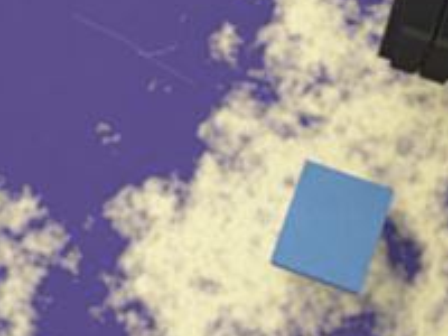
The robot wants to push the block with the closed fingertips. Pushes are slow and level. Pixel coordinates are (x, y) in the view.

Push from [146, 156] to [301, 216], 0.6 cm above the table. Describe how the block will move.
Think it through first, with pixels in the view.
In the view, it goes mostly right.
The center of mass is at [331, 228].
The push's line passes through the center of mass.
Pushing right, through the center of mass, slides it with almost no turn.
Answer: It slides along with almost no turn.
